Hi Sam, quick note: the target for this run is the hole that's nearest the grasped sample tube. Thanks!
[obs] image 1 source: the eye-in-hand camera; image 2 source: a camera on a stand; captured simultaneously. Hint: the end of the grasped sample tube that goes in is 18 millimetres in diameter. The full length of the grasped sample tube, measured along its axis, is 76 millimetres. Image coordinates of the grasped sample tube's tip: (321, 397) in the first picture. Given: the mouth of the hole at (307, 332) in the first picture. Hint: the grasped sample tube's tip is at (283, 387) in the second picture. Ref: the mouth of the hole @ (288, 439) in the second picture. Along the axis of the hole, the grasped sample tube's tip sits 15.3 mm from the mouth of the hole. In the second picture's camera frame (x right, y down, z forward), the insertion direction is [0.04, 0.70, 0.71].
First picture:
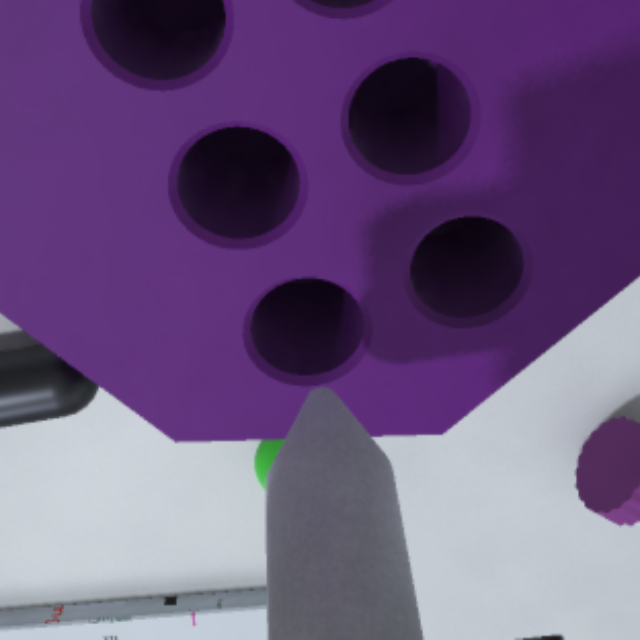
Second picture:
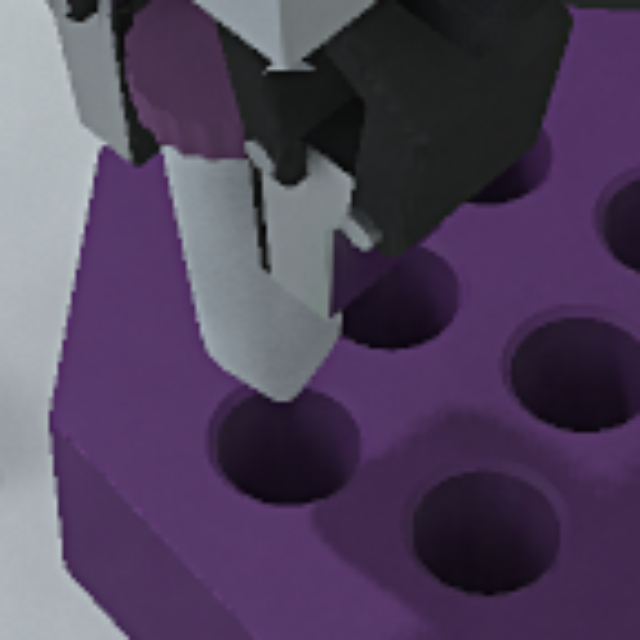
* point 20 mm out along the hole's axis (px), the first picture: (311, 406)
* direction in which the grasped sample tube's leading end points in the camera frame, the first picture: [-0.10, -0.47, 0.88]
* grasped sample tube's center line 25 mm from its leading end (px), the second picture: (264, 283)
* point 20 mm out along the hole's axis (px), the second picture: (286, 348)
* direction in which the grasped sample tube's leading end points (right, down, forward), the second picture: [0.12, 0.62, 0.77]
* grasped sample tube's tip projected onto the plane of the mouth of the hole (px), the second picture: (284, 455)
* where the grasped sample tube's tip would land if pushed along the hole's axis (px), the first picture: (317, 342)

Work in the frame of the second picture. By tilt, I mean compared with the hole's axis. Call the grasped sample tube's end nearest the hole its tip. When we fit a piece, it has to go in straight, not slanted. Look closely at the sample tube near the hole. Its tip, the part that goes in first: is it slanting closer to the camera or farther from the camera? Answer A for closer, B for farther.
B

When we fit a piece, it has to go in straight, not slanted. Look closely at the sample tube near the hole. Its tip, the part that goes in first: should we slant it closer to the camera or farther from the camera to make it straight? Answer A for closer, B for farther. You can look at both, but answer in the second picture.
A

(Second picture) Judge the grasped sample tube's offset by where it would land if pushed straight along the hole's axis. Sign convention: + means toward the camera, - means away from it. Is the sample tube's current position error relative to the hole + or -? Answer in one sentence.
The error is +.

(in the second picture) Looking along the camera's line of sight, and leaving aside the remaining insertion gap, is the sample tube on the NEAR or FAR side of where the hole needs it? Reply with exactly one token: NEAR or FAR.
NEAR

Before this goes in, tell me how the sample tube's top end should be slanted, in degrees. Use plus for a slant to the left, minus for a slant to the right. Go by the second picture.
-5°

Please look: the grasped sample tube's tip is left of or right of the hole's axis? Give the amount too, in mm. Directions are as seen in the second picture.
1 mm left

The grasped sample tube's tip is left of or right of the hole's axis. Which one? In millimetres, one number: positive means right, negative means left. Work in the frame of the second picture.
-1
